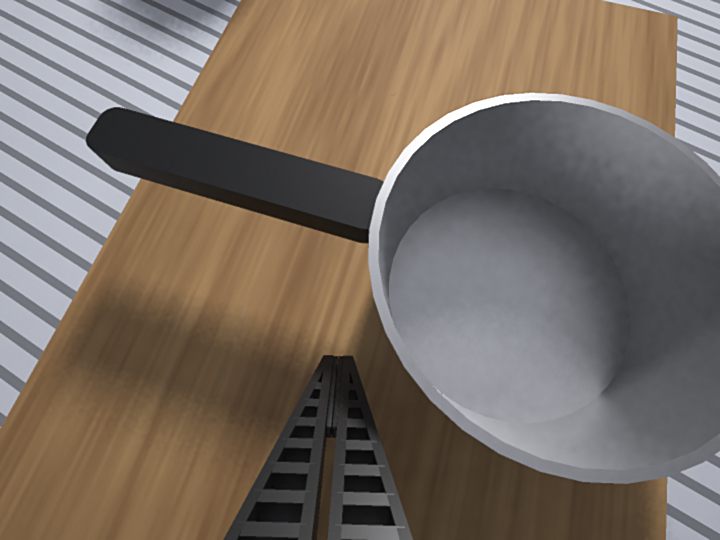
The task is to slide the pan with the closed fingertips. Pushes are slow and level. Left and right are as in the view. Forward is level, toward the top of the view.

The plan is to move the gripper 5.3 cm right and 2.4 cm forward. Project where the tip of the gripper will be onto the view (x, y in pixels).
(455, 306)

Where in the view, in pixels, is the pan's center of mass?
(507, 278)

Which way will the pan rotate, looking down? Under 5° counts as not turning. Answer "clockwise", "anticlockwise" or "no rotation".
no rotation

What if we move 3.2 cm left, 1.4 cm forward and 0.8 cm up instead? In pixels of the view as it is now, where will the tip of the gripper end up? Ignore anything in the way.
(264, 326)
